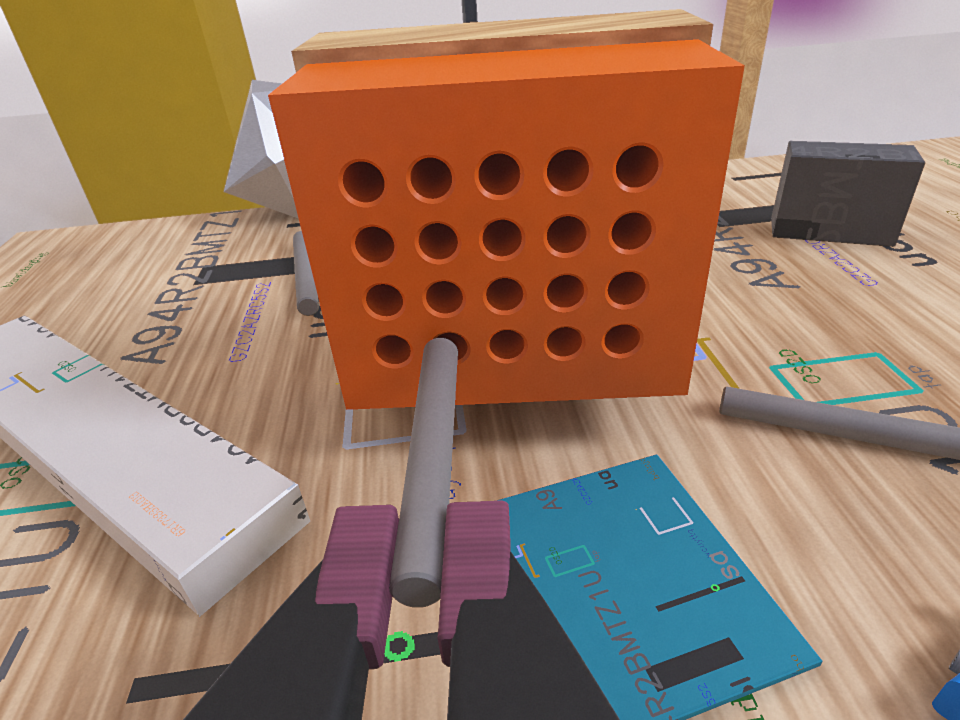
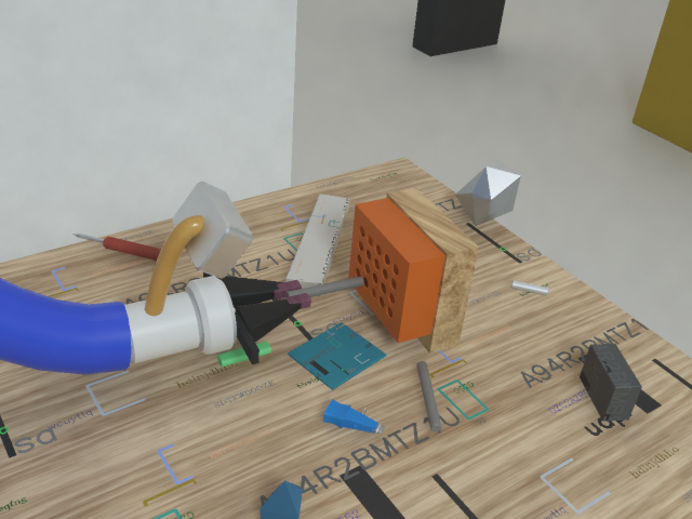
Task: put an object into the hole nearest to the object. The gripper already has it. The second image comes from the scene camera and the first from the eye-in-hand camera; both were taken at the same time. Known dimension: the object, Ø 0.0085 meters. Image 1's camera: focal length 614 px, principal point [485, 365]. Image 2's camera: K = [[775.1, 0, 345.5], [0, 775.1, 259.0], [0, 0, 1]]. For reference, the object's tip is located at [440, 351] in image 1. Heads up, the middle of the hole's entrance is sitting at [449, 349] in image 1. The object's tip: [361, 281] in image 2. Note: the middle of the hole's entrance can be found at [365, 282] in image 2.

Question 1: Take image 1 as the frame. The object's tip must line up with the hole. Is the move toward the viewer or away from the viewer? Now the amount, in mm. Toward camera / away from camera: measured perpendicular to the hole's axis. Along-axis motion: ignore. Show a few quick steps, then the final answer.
Image 1: tip at [440, 351], hole at [449, 349]
Image 2: tip at [361, 281], hole at [365, 282]
Let g be the gap along the axis, d the offset away from image 1's camera, and s the offset to the right in image 1
s ≈ -2.2 mm
In image 1 it looks 0.8 mm out along the axis: 0.57 g + 0.82 d + 0.01 s = 0.8
In image 2 it looks 2.4 mm out along the axis: 0.91 g + 0.32 d - 0.26 s = 2.4
Solving: g = 2.2 mm, d = -0.5 mm
Answer: away, 0.5 mm
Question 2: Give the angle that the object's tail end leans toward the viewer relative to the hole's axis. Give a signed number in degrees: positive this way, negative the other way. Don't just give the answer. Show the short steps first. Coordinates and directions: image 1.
If it were straight, the object would be seen about 35° from end-on
It's seen about 32° from end-on
Its tail end leans 35 - 32 = 3° toward the viewer, so its tip points away from the viewer
Answer: 3
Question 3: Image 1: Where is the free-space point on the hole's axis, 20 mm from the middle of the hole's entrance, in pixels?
[445, 399]
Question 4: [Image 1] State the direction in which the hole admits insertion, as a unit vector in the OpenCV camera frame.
[0.00, -0.59, 0.81]
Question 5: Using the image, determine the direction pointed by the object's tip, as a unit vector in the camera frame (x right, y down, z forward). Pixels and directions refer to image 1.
[-0.01, -0.55, 0.83]
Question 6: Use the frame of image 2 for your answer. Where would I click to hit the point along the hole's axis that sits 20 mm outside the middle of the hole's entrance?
[344, 287]
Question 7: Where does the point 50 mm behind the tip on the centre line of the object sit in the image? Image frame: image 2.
[309, 292]
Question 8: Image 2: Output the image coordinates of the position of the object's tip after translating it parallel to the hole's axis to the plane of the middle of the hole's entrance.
[364, 280]
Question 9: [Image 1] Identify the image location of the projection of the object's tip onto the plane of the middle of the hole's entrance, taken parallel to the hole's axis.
[441, 346]
